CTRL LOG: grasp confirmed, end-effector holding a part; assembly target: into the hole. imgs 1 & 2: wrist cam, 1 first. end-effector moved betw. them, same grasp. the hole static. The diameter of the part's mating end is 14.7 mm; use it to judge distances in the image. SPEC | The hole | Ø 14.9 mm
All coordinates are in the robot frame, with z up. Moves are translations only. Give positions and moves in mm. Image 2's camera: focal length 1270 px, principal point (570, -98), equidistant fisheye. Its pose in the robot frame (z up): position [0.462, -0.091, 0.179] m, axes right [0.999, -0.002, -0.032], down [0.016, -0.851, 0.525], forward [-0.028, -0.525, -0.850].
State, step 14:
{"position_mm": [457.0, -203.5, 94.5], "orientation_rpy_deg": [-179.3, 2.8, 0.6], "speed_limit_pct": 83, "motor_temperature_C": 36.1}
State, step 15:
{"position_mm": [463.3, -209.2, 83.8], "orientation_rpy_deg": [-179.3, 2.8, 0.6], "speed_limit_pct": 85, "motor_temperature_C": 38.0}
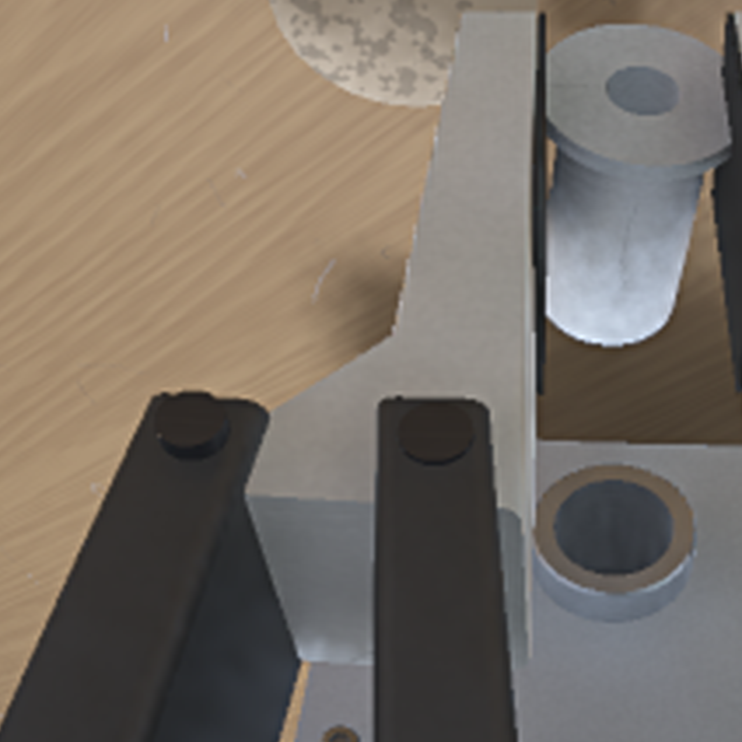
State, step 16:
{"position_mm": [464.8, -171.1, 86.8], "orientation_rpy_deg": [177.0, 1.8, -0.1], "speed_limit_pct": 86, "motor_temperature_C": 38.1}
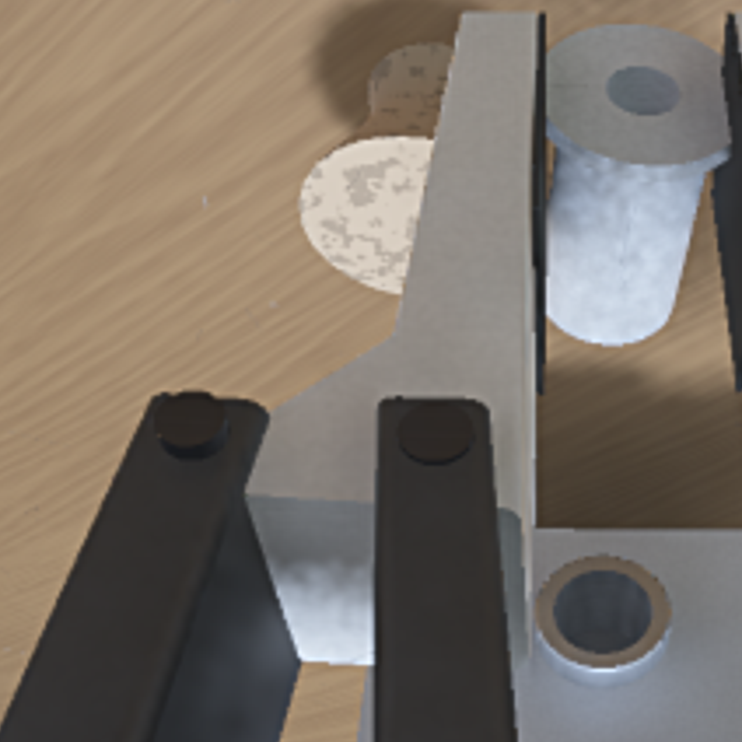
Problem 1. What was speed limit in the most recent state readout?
86%

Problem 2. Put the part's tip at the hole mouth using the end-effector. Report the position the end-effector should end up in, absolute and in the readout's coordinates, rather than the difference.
[465.8, -246.7, 87.6]

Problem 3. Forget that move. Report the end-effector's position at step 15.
[463.3, -209.2, 83.8]
